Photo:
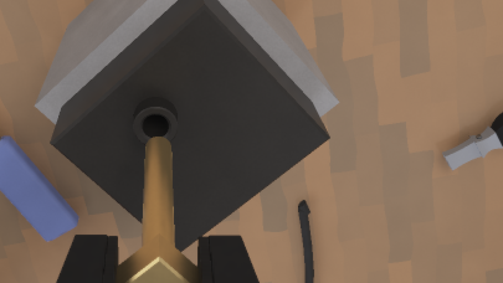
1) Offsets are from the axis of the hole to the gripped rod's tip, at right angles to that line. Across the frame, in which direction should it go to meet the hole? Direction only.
left

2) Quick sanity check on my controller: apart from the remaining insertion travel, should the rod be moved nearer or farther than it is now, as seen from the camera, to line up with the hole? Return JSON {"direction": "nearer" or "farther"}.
{"direction": "nearer"}
